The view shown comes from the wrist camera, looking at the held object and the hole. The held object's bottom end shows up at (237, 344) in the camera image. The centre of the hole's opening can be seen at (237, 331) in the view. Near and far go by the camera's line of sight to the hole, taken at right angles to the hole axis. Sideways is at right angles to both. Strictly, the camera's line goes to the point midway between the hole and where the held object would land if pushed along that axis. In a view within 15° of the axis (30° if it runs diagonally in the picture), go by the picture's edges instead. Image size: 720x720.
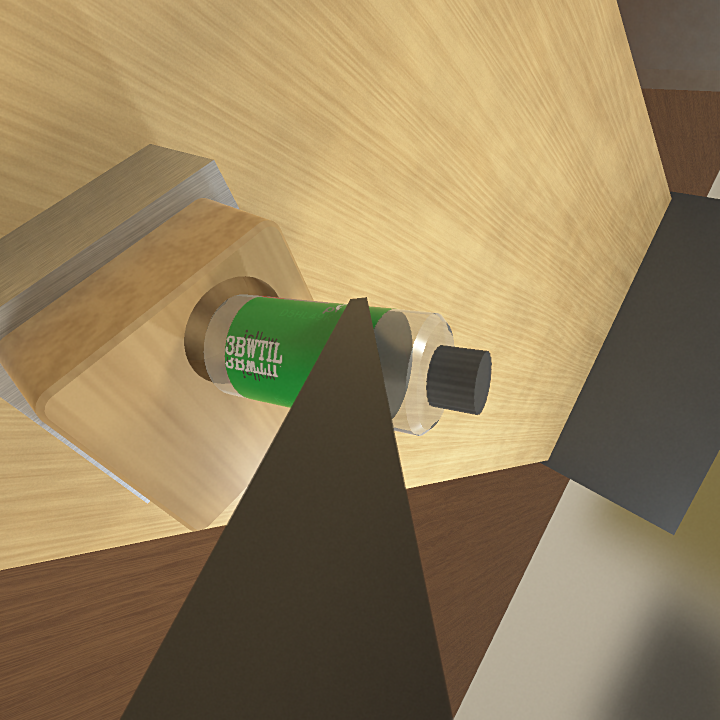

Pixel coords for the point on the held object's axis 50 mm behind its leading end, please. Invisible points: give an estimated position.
(375, 366)
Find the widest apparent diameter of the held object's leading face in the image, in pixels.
88 px
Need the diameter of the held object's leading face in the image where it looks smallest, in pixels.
60 px
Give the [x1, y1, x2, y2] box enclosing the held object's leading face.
[204, 300, 265, 387]
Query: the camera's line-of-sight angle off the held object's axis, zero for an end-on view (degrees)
48°
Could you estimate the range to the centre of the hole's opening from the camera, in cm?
16.8 cm
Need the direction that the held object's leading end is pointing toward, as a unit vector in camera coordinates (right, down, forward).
[-0.88, -0.14, 0.45]
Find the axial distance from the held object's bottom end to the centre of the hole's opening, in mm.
6 mm
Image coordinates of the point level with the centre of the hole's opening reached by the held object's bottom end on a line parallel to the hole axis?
(226, 337)
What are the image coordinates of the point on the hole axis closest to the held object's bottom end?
(248, 338)
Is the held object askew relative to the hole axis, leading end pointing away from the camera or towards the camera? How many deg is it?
towards, 6°
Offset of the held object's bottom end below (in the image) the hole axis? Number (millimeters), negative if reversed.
+4
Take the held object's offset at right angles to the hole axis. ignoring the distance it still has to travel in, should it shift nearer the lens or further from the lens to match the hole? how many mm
further from the lens, 3 mm
